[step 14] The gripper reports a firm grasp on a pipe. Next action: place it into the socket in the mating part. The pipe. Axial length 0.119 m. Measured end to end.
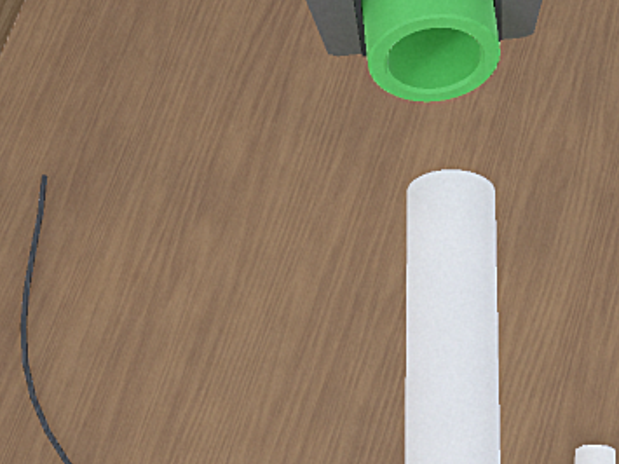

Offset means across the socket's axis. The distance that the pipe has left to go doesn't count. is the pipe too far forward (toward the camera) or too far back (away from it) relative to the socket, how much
too far back, 14.9 mm

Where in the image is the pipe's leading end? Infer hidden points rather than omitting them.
[451, 193]

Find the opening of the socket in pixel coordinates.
[434, 62]

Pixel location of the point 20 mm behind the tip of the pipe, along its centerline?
[451, 290]

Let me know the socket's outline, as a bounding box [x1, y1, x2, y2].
[387, 30, 481, 91]

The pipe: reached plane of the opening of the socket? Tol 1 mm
no

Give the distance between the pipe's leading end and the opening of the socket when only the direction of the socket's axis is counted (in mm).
18.1 mm

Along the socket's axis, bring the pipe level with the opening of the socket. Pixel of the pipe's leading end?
[440, 111]

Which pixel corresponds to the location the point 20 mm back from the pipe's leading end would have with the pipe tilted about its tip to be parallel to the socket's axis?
[463, 289]
